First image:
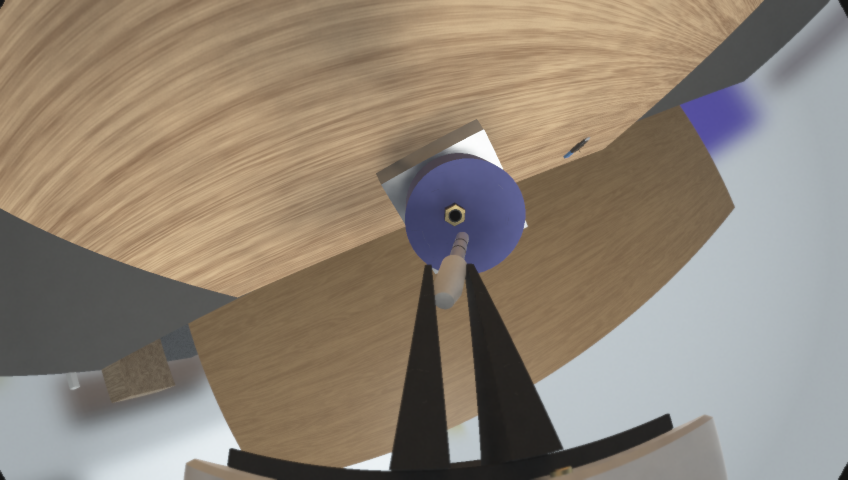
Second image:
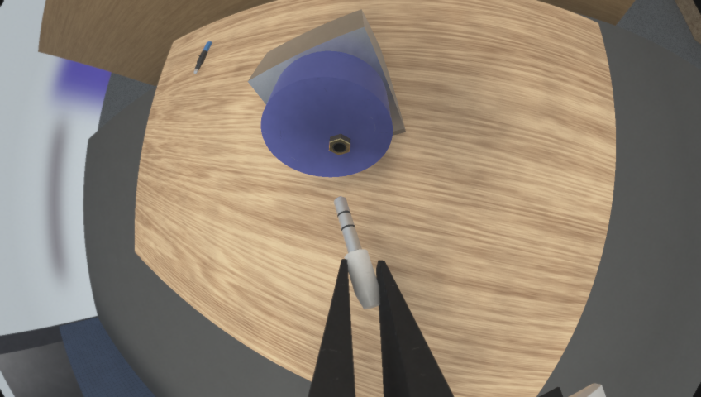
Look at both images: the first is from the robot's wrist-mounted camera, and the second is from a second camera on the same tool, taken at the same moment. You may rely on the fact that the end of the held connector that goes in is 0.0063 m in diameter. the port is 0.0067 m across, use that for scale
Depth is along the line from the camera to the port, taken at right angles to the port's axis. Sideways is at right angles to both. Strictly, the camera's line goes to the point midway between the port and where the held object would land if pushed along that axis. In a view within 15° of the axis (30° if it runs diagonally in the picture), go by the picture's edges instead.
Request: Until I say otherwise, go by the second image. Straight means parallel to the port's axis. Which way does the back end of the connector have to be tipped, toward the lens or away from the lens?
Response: Away from the lens

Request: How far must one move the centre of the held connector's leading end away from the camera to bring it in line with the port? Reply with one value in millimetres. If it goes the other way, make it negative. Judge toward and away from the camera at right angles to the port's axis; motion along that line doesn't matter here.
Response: -0.3

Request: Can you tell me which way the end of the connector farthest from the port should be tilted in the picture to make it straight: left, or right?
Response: Left

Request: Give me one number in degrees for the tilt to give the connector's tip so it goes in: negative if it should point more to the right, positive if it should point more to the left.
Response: -15.7°

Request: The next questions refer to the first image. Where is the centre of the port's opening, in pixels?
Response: (455, 215)

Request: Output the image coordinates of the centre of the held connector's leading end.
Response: (462, 237)

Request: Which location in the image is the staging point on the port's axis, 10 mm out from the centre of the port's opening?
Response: (457, 220)

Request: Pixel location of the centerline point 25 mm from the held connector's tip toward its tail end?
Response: (455, 260)

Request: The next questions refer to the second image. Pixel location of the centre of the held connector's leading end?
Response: (339, 199)

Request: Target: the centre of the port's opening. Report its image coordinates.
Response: (339, 147)

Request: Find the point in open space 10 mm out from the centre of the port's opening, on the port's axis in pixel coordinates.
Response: (338, 160)

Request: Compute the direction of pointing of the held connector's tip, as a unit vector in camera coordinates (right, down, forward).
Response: [-0.26, -0.80, 0.55]

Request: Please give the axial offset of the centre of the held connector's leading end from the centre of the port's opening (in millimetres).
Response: 35.6

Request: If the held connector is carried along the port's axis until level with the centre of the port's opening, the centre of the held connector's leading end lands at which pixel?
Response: (341, 148)

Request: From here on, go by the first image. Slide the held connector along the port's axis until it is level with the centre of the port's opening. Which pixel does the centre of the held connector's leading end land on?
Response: (452, 215)
